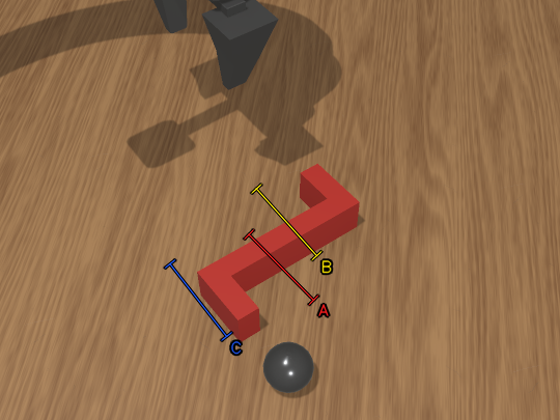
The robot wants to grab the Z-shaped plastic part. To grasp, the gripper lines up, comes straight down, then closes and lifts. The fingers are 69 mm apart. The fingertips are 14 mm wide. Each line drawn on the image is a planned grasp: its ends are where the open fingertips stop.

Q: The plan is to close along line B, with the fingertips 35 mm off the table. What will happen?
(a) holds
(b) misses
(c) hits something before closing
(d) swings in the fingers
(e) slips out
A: b
